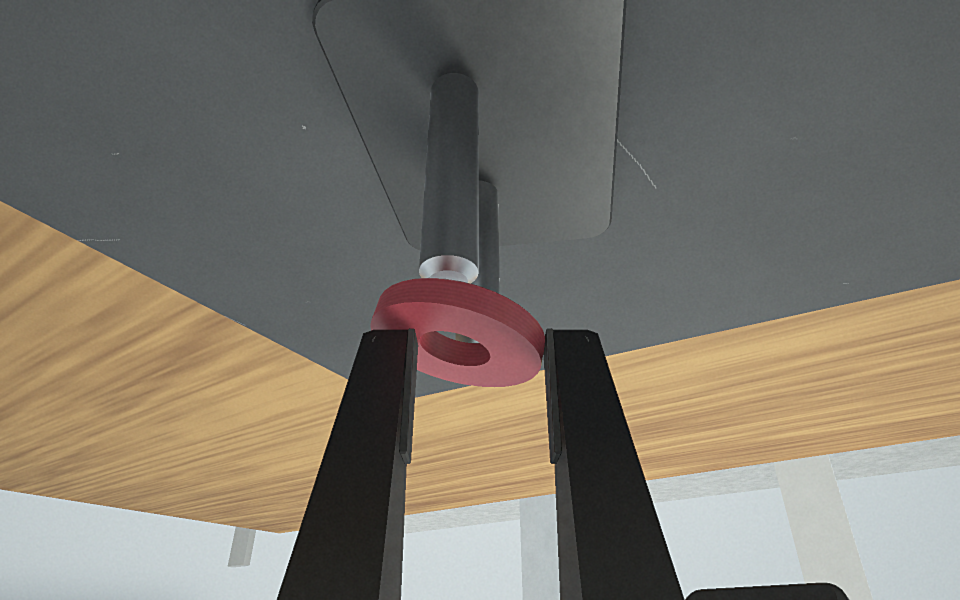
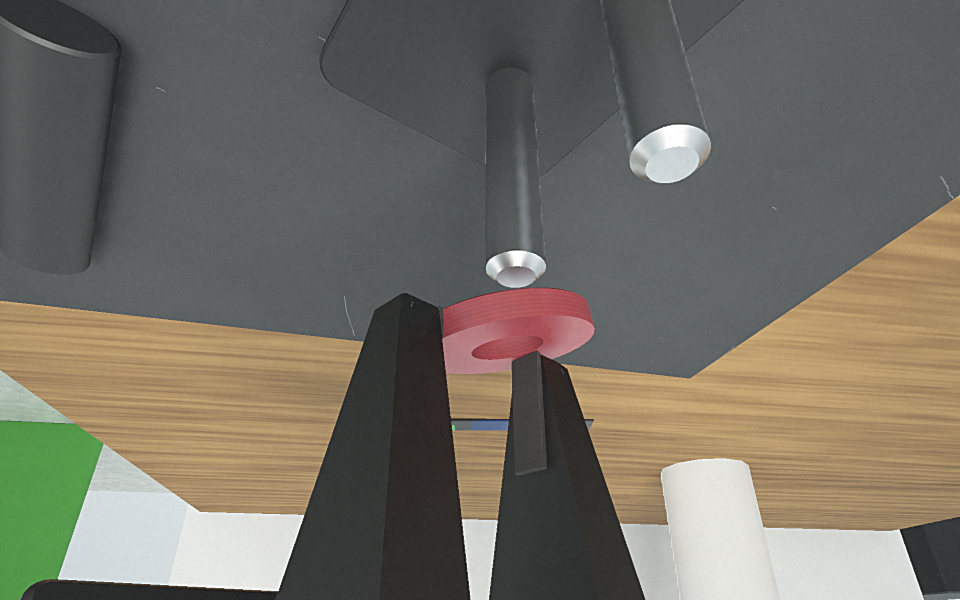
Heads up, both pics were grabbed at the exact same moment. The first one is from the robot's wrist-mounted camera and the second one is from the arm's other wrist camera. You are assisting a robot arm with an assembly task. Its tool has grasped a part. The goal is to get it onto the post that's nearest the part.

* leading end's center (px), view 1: (461, 325)
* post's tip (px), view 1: (448, 281)
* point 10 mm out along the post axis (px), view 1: (446, 333)
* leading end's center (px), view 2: (502, 322)
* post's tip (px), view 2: (516, 277)
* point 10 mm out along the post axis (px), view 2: (518, 329)
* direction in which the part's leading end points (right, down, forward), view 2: [-0.16, -0.92, 0.36]
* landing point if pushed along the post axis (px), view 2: (501, 274)
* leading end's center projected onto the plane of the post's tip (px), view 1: (462, 277)
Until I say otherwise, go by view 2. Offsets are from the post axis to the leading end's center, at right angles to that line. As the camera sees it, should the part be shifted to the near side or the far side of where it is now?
the far side
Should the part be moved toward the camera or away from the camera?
away from the camera
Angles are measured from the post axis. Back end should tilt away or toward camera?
toward
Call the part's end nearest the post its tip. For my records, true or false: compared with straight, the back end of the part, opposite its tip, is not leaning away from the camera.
False
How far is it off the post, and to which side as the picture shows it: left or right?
2 mm to the left
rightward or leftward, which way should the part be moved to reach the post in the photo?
rightward
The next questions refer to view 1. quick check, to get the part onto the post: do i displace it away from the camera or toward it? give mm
away from the camera, 1 mm
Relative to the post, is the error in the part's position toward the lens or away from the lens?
Toward the lens
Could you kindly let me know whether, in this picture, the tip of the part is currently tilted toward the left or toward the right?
The tip is tilted toward the right.
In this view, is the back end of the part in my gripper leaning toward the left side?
Yes
